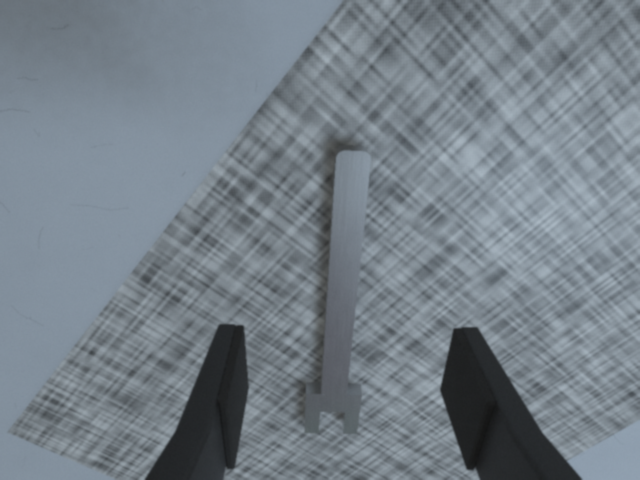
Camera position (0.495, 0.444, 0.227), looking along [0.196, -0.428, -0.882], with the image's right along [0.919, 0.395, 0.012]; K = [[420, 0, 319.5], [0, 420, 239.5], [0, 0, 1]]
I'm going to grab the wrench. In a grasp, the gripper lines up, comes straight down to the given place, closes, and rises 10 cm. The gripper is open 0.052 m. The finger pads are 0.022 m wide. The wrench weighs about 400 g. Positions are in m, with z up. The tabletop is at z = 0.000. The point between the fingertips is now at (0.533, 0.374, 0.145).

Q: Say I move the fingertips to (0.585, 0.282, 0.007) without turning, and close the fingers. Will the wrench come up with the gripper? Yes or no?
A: Yes
